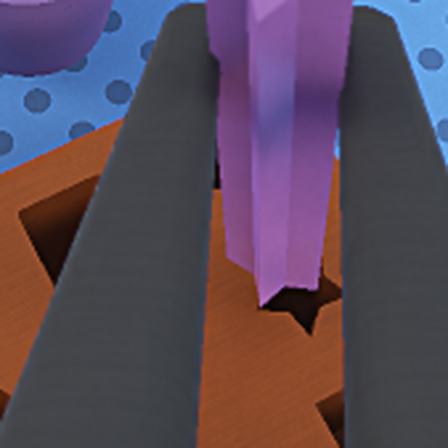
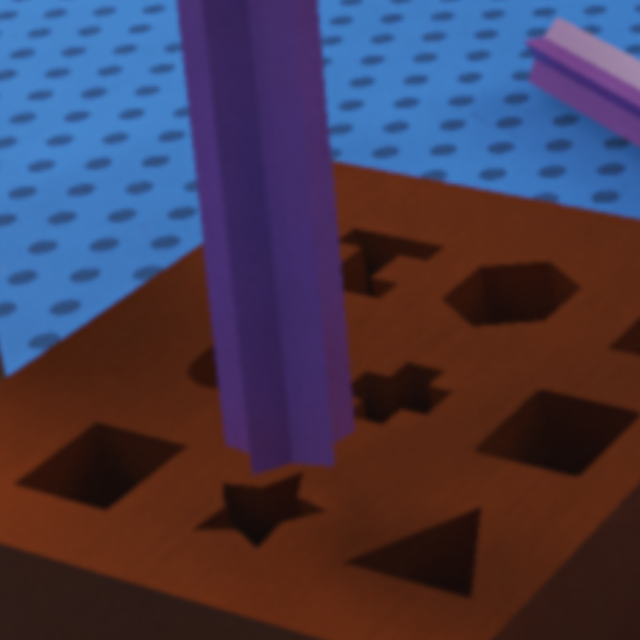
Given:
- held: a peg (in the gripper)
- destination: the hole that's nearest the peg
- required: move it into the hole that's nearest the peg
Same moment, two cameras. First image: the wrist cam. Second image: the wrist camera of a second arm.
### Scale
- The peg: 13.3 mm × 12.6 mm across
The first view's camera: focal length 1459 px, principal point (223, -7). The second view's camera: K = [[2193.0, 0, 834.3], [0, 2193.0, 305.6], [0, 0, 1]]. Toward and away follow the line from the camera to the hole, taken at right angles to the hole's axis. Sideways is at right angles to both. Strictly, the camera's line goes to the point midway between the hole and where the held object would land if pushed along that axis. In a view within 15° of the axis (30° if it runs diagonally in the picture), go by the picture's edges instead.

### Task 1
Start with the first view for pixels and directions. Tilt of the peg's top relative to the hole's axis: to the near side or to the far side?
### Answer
near side
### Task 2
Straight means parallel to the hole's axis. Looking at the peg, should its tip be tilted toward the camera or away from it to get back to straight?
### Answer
toward
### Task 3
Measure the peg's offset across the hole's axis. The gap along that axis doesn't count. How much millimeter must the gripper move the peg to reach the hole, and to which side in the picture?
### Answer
4 mm to the right
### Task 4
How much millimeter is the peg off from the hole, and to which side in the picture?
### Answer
4 mm to the left
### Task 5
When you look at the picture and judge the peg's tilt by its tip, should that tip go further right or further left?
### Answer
The tip should go further left.
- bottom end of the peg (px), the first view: (277, 259)
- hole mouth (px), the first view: (299, 287)
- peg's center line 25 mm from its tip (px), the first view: (278, 204)
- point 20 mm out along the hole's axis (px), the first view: (320, 238)
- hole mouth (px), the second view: (260, 508)
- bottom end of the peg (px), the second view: (291, 446)
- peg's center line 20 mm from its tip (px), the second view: (274, 269)
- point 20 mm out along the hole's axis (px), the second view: (224, 346)
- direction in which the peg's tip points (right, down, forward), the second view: [-0.01, 0.92, 0.39]
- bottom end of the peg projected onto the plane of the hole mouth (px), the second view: (302, 500)
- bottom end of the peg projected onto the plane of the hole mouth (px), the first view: (271, 275)
